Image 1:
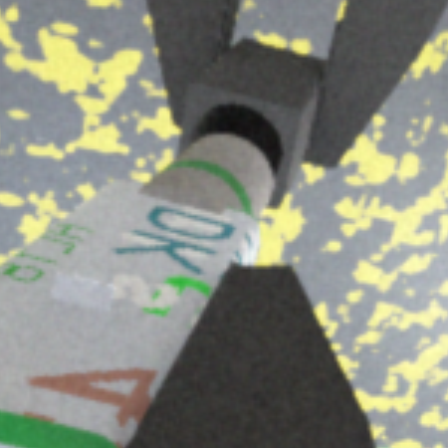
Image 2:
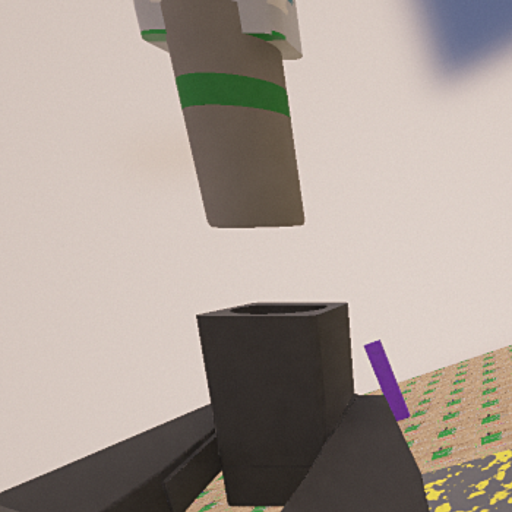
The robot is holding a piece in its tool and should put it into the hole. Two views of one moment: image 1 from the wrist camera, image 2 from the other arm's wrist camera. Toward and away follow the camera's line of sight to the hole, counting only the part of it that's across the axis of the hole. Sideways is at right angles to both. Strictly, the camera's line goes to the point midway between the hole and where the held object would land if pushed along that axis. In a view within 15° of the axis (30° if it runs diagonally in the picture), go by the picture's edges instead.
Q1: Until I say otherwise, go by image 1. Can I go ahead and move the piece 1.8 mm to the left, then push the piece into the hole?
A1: Not yet. Tilt the piece's tail end 2.1° to the left and 6.6° toward the bottom of the picture, pivoting on its leading end. Then make that move, and push it straight in.
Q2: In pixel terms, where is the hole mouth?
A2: (236, 148)
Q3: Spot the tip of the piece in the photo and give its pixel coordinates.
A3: (225, 179)
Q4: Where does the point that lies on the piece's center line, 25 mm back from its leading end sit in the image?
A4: (171, 242)
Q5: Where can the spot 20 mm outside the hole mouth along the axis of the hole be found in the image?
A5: (197, 201)
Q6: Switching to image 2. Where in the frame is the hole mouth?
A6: (281, 308)
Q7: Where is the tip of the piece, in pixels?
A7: (259, 225)
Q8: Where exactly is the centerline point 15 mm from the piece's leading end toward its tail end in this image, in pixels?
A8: (238, 112)
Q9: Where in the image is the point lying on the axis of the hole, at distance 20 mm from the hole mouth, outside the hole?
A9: (265, 173)
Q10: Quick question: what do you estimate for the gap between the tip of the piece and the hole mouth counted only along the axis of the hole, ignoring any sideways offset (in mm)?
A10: 12.6
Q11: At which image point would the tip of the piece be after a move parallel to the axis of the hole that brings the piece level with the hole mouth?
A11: (269, 308)
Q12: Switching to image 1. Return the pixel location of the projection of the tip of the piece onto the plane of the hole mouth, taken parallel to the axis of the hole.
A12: (247, 148)
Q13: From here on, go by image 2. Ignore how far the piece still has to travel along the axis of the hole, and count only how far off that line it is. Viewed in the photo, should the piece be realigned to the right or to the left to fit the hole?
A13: Right
